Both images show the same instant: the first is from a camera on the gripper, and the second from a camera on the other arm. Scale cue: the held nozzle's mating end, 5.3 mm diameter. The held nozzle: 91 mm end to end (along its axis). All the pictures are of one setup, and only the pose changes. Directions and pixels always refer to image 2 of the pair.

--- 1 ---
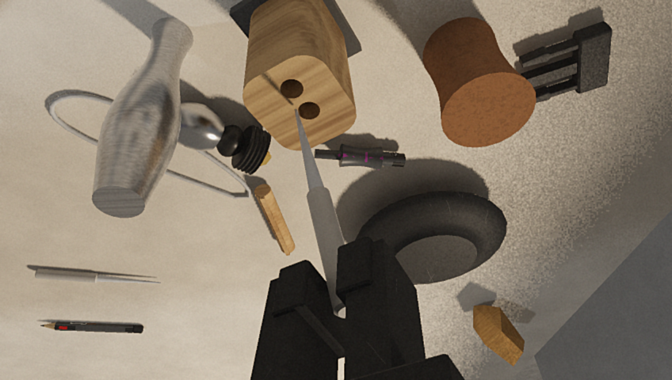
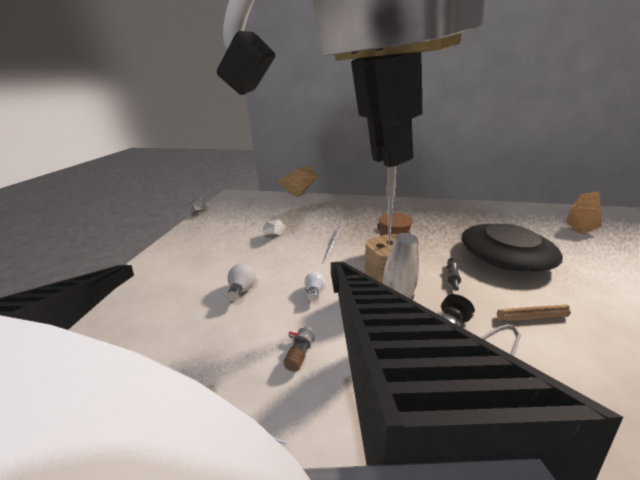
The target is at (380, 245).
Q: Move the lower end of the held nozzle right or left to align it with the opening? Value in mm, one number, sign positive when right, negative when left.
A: -8.5

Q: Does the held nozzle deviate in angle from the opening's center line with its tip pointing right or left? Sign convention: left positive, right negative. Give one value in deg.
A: -4.4
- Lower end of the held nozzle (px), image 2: (389, 244)
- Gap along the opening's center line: 1.6 mm

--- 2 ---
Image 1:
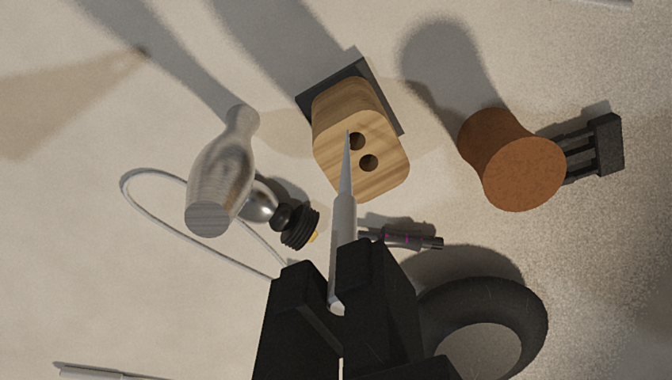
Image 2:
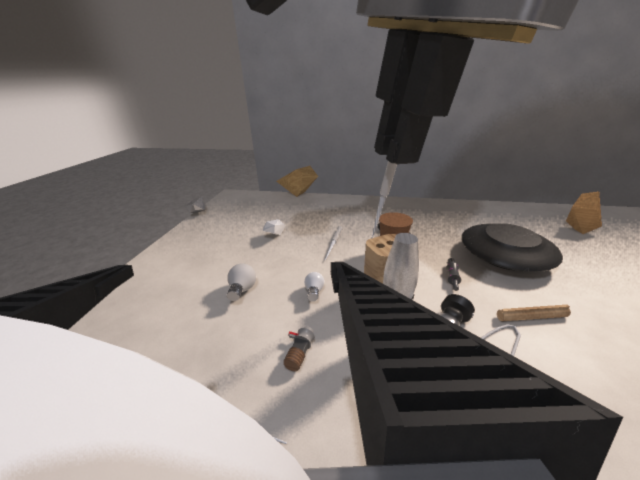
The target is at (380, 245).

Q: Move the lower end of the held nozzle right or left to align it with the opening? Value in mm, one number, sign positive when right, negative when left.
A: 8.6

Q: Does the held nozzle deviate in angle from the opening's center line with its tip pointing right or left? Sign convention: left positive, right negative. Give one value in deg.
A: 8.6
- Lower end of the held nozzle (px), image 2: (372, 238)
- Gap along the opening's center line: 10.5 mm
